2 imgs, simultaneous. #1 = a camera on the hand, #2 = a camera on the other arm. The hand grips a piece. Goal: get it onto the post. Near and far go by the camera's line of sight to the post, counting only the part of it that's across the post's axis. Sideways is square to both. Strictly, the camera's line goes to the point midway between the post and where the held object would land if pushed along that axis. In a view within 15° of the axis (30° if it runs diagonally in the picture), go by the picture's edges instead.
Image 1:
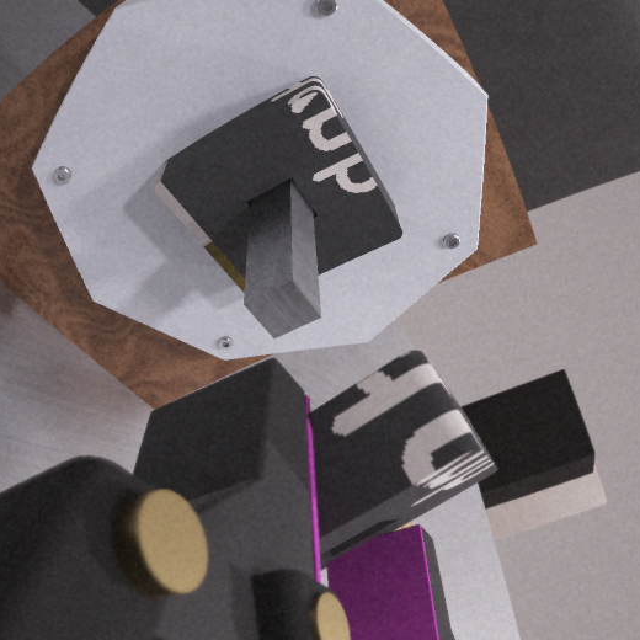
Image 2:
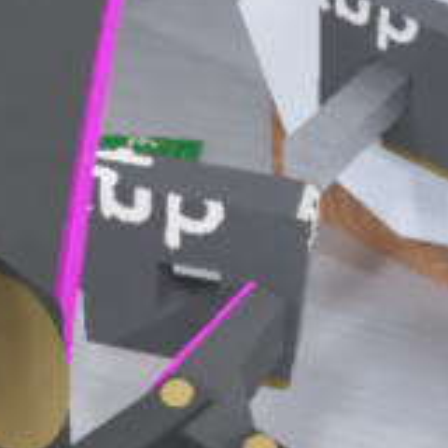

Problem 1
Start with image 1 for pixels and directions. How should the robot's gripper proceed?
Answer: Swing the piece's back end 24° to the left and 18° toward the viewer, pivoting on its leading end. Move the piece 0.0037 m to the left and 0.0009 m away from the viewer. Then guide it straight on.
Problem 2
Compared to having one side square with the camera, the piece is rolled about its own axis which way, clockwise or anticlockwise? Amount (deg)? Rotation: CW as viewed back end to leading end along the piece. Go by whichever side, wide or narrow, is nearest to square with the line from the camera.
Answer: 17° anticlockwise
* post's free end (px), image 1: (283, 311)
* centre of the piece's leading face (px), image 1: (315, 466)
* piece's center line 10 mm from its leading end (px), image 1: (352, 536)
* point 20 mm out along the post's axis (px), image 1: (284, 407)
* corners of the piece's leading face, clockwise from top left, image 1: (109, 542), (417, 343), (463, 410), (262, 530)
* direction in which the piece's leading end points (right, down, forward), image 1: [-0.46, -0.85, 0.25]
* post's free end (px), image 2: (301, 167)
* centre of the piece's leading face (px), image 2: (202, 253)
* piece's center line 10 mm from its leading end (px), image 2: (188, 289)
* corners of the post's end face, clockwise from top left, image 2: (282, 141), (320, 160), (320, 193), (283, 174)
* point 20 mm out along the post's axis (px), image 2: (237, 229)
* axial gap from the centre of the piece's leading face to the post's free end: 0.0305 m
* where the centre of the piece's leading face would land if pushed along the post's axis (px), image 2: (306, 156)
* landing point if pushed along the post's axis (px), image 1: (306, 306)
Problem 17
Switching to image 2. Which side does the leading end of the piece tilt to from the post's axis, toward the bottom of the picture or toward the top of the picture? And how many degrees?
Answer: 16° up
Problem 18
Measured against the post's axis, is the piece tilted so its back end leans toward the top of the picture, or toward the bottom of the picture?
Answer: down
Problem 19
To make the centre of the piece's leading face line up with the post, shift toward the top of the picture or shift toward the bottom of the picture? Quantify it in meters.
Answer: 0.0010 m down
